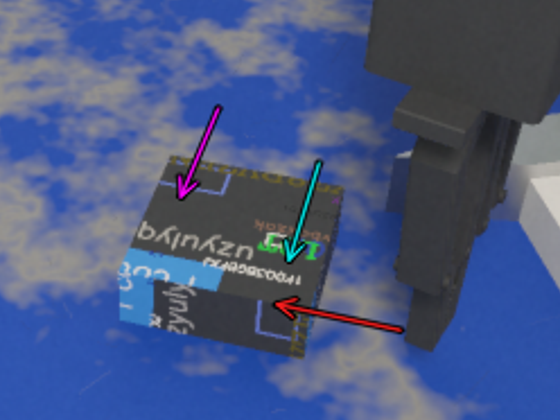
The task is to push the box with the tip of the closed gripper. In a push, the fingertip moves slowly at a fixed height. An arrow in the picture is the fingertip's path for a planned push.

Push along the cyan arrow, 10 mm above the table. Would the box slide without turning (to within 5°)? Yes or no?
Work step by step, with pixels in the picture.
The push goes from [319, 162] to [289, 260].
In the picture, it goes mostly down.
The center of mass is at [234, 252].
The push's line passes right of the center of mass.
Pushing down, right of the center of mass, turns it clockwise.
Answer: No
